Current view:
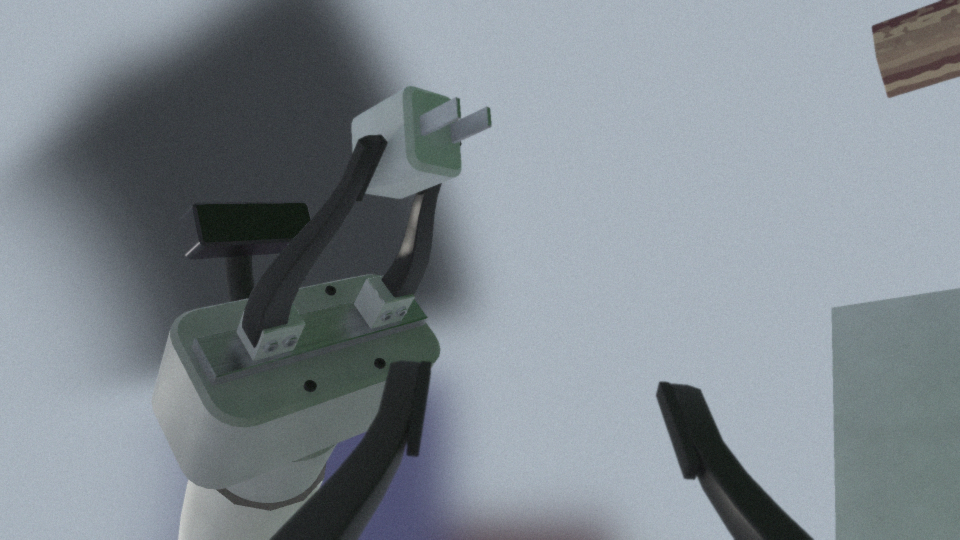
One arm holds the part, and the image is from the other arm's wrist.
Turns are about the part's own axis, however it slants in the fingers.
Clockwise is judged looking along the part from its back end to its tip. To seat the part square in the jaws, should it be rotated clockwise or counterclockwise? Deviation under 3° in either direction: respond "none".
clockwise
